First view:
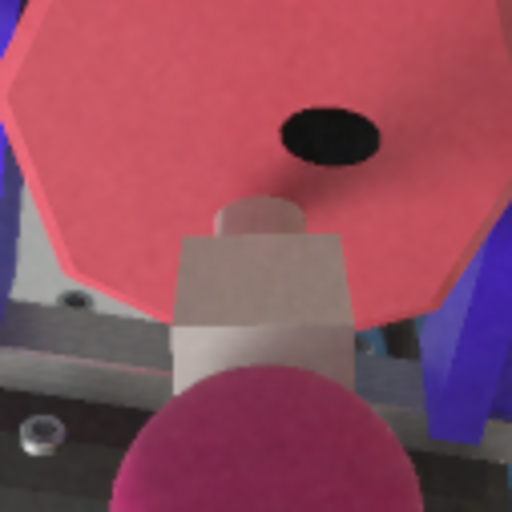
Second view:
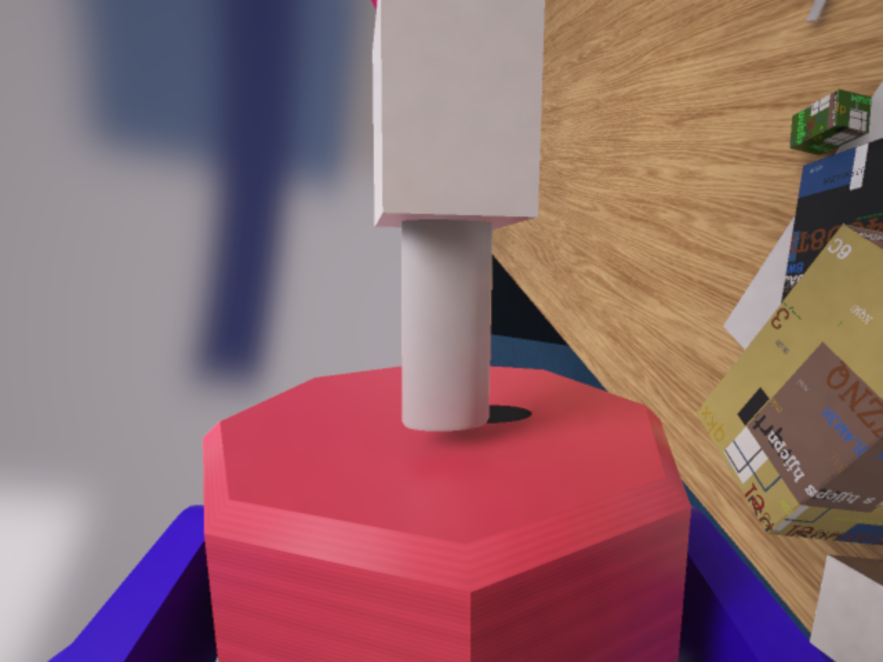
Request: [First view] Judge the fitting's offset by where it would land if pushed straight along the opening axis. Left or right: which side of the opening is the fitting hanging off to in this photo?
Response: left

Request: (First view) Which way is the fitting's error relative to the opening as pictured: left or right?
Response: Left

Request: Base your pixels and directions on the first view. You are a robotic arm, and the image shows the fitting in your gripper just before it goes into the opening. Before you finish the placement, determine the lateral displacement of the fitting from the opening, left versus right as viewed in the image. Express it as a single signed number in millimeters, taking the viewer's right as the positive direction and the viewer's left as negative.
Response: -6 mm

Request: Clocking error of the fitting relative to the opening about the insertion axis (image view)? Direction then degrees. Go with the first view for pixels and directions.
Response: CCW 7 deg

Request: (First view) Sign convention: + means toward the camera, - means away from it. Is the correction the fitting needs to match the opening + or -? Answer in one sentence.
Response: The correction is +.

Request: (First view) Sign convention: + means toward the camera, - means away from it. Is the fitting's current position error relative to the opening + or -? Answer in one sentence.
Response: The error is -.

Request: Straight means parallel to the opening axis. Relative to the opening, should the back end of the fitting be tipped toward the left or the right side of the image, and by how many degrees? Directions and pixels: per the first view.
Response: Toward the left side, 2 degrees

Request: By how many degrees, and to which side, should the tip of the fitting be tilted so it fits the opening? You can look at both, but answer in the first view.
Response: 2° to the right

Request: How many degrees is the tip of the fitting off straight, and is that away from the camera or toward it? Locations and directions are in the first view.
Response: 2°, away from the camera

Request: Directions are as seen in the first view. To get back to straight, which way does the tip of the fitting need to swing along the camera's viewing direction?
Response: Toward the camera
